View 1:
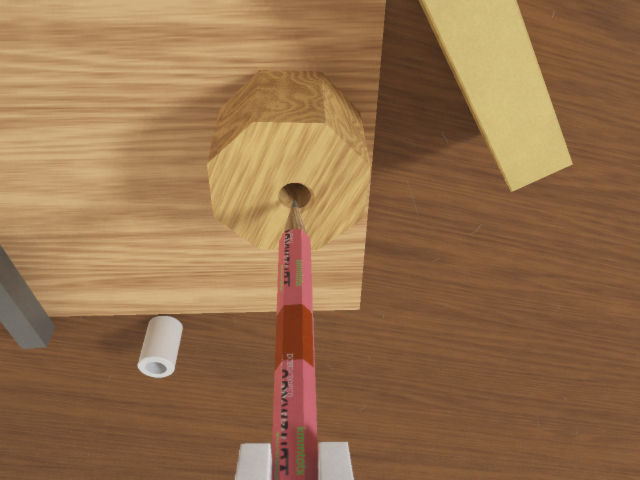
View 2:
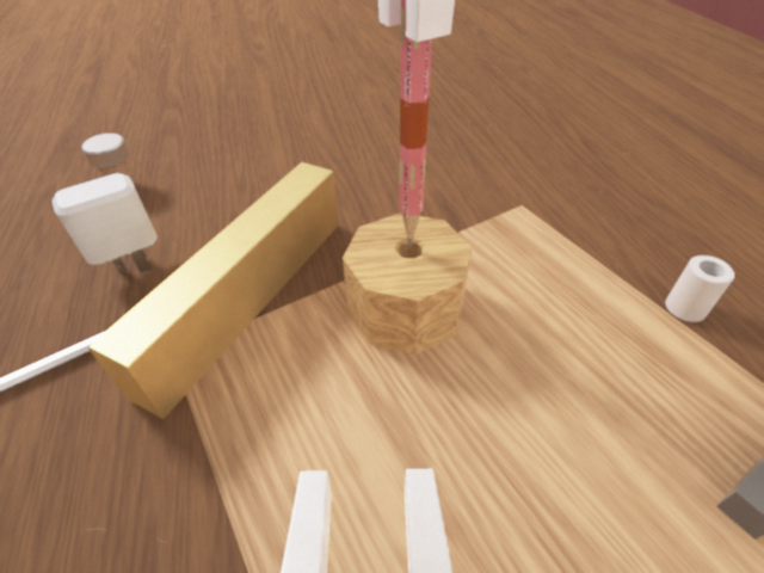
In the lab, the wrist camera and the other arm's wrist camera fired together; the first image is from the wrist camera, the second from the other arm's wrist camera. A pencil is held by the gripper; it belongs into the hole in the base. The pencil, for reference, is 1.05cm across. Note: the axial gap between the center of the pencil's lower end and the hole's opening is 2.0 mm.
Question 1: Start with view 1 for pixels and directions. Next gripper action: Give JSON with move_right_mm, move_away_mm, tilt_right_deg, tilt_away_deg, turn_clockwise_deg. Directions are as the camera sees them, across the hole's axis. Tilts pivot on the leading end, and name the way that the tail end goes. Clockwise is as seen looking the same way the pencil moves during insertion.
{"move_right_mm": 0.0, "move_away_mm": 0.1, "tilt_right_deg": 0, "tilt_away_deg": 0, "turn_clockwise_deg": 0}
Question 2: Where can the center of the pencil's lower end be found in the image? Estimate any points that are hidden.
(294, 201)
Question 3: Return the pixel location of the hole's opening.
(294, 198)
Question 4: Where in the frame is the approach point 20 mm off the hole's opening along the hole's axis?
(294, 235)
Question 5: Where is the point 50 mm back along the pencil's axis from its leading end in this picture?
(294, 308)
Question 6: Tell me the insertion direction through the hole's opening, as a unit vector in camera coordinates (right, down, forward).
[-0.02, -0.68, 0.74]
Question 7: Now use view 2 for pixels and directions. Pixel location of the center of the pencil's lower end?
(409, 245)
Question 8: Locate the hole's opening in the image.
(410, 248)
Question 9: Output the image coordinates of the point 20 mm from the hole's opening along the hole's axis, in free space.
(411, 214)
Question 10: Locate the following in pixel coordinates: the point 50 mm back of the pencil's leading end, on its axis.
(413, 148)
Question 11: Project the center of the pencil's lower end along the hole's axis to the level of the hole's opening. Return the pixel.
(409, 248)
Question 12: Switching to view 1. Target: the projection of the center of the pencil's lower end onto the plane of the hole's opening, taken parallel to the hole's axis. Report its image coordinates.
(294, 197)
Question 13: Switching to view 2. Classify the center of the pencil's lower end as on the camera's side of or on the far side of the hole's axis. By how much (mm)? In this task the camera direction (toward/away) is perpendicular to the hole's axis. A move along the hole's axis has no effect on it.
0 mm
